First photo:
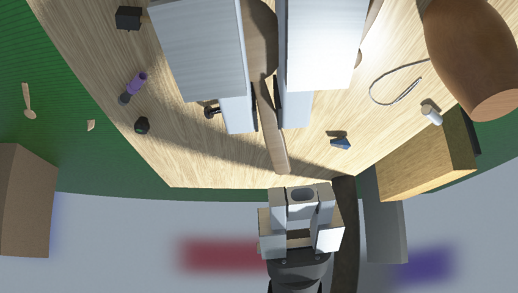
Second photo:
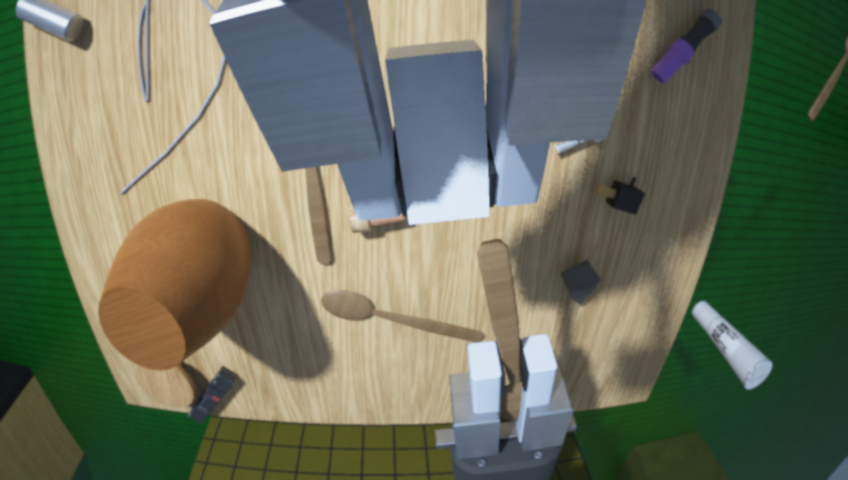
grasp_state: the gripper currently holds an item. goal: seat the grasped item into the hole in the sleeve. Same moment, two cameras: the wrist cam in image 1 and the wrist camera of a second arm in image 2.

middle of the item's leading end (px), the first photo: (283, 173)
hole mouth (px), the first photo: (302, 194)
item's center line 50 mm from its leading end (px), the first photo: (273, 136)
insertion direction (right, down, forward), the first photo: [0.06, 0.53, 0.85]
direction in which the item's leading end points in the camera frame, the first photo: [0.19, 0.51, 0.84]
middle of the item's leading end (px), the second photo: (490, 241)
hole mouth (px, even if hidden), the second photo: (447, 206)
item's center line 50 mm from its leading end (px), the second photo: (506, 329)
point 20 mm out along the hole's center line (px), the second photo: (451, 256)
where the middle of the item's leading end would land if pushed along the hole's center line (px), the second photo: (489, 186)
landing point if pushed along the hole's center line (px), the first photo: (282, 185)
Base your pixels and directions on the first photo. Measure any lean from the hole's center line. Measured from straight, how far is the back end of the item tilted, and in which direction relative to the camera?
2°, toward the camera
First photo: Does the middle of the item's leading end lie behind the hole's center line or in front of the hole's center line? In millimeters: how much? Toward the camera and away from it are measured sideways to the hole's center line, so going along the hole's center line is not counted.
behind, 4.9 mm
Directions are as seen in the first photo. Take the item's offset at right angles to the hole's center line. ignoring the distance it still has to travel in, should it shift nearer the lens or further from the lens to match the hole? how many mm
nearer the lens, 4.9 mm
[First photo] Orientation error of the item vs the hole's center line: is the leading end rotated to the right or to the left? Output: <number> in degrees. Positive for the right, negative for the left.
8
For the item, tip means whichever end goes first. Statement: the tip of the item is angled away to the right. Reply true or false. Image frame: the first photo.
true
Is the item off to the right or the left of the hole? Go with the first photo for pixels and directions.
It's off to the left.
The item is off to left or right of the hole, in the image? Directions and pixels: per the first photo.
Left
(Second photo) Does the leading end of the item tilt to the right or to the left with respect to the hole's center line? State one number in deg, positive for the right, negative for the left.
-8
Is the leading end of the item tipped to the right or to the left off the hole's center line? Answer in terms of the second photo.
left
